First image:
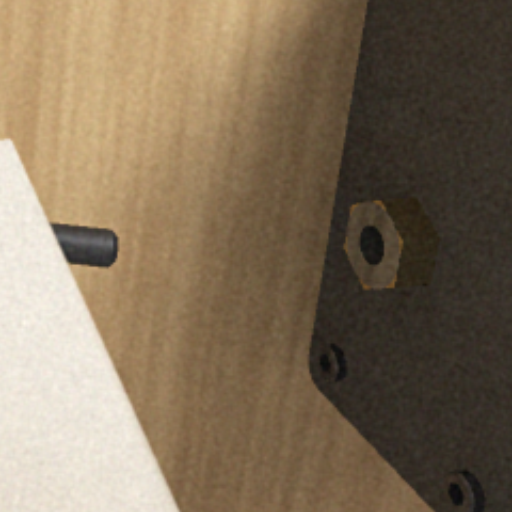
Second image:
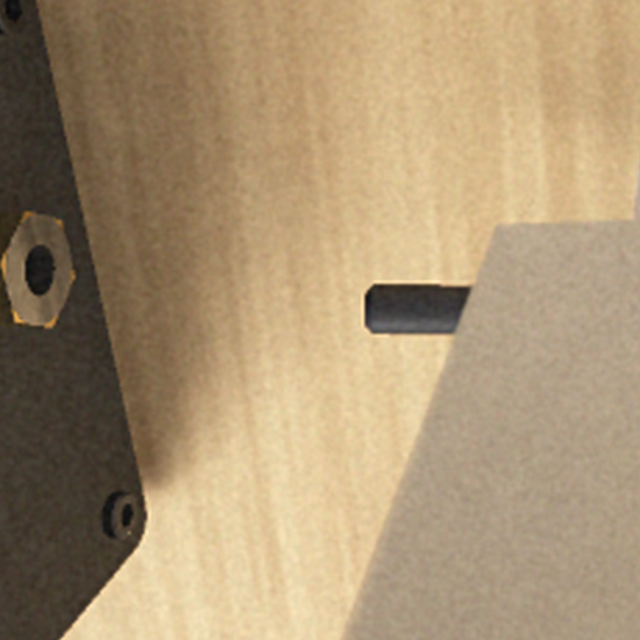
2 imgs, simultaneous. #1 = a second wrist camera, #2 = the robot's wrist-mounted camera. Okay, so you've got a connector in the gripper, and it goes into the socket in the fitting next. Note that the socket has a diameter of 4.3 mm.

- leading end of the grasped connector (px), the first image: [115, 249]
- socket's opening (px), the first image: [372, 245]
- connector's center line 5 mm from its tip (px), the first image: [65, 243]
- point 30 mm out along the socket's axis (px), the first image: [90, 266]
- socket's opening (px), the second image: [39, 270]
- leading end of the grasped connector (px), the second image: [365, 308]
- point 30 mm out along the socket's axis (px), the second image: [391, 275]
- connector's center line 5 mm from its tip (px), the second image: [430, 309]
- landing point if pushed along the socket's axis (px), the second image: [38, 302]
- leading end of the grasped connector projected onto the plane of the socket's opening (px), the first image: [382, 229]

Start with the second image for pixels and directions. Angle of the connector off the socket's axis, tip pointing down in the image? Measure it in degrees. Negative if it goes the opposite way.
0

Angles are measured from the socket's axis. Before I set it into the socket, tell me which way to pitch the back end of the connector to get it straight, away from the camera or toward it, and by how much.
Toward the camera by 14°

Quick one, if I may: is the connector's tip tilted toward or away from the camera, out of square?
Toward

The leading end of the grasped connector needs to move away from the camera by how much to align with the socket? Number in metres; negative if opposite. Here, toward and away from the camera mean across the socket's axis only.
0.000

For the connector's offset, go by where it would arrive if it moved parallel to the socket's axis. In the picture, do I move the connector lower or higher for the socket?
Move it higher in the picture.

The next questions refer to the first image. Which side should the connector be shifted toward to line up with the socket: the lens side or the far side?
the far side
